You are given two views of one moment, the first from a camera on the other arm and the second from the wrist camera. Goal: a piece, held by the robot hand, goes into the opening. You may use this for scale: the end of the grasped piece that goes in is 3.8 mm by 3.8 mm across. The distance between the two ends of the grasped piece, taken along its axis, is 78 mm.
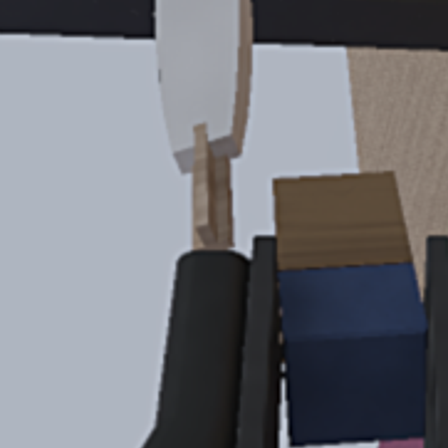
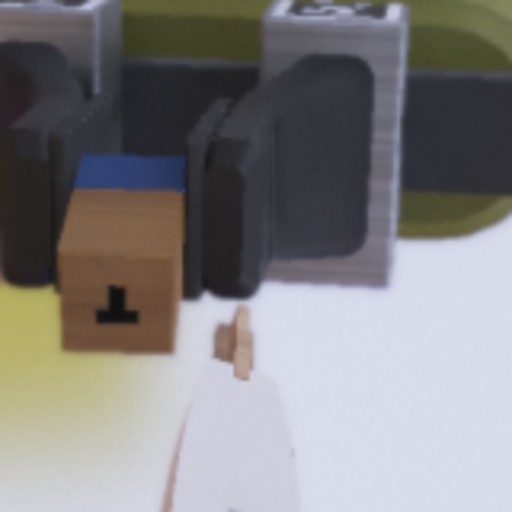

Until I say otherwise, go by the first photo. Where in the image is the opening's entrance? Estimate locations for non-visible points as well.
(334, 223)
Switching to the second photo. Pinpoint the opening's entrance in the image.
(116, 305)
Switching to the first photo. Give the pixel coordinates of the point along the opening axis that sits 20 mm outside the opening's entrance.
(320, 119)
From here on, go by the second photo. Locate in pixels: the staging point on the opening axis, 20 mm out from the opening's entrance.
(97, 409)
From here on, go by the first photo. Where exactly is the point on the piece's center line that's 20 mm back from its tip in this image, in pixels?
(206, 121)
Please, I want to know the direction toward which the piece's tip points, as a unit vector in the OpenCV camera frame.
[0.10, 0.52, -0.85]
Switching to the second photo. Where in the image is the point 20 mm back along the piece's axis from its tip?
(234, 411)
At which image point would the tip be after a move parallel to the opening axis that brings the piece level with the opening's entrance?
(238, 319)
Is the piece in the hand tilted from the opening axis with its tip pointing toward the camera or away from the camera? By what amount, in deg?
Away, 4°
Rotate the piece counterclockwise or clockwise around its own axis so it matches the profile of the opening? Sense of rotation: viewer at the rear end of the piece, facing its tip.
Counterclockwise
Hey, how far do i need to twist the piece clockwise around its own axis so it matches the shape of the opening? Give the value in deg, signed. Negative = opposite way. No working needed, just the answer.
-17
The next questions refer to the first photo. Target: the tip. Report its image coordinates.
(208, 239)
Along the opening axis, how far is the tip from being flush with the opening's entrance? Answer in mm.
0 mm
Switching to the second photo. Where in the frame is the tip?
(238, 320)
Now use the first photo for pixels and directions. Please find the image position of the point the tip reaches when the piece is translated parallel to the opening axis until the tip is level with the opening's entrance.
(208, 241)
